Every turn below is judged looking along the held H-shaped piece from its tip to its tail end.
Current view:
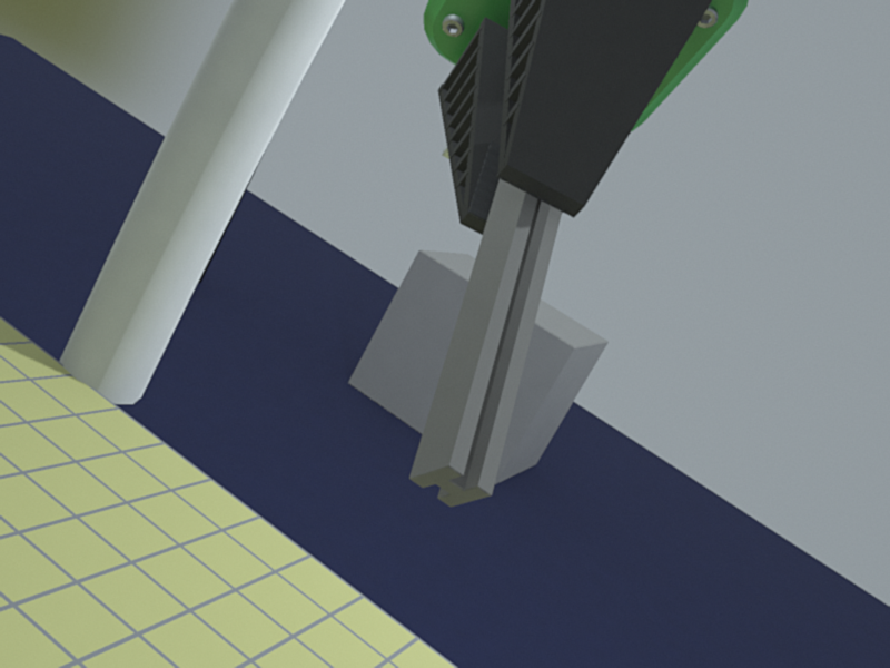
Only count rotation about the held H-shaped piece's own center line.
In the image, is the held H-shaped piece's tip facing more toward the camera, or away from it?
toward

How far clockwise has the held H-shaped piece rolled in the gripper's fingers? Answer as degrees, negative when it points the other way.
18.3

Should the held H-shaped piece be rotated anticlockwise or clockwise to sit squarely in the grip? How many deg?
18.3 deg anticlockwise
